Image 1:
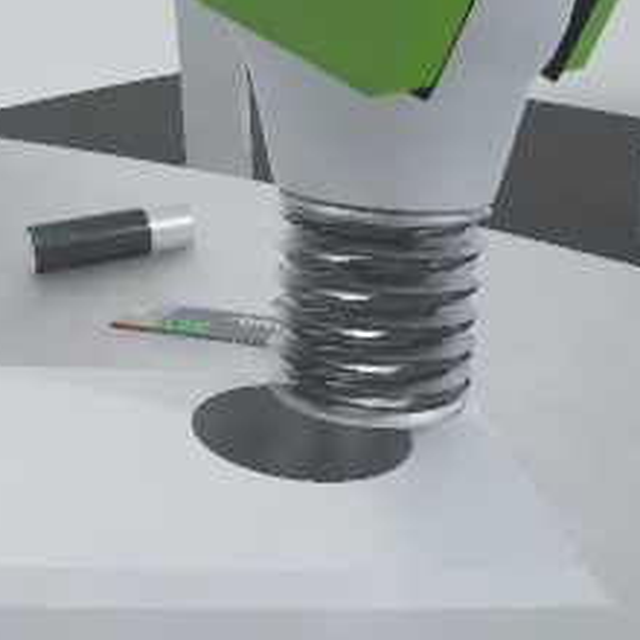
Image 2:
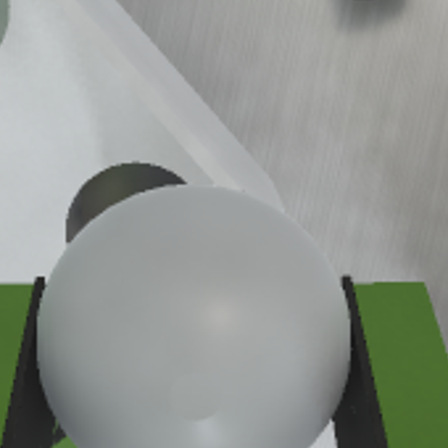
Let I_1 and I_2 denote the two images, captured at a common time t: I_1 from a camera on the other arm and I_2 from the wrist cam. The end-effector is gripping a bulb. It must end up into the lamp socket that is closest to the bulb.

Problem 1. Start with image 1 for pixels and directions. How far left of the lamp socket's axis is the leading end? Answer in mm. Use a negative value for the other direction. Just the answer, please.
-4.8
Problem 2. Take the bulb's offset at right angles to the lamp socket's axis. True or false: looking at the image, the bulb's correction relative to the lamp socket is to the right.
False
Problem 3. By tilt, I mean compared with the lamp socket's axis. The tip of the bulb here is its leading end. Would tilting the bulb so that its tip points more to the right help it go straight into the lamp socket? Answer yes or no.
no
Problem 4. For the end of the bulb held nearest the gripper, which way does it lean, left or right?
left
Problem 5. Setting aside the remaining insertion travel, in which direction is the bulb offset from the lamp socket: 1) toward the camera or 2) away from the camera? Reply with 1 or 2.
2
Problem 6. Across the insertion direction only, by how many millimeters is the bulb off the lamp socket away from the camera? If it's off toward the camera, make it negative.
+5.0 mm
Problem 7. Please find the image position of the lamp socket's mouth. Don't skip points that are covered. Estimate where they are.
[302, 428]
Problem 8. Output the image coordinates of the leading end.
[368, 393]
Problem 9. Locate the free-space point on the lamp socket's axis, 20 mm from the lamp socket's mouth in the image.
[329, 177]
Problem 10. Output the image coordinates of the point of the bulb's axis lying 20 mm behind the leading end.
[386, 148]
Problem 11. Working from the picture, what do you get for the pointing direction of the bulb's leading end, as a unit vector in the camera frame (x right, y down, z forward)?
[0.01, 0.90, 0.44]
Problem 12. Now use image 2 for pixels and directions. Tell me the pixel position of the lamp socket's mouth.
[136, 232]
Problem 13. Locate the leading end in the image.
[190, 254]
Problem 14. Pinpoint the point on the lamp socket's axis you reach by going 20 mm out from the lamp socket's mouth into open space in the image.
[126, 281]
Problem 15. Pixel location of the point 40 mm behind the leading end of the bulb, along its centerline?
[194, 360]
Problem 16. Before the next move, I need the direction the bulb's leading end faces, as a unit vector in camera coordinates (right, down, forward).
[-0.04, -0.14, 0.99]
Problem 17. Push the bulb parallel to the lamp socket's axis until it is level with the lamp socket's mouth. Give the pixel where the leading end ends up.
[190, 250]
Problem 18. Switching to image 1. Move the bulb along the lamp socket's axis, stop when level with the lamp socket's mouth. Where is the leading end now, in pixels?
[365, 411]
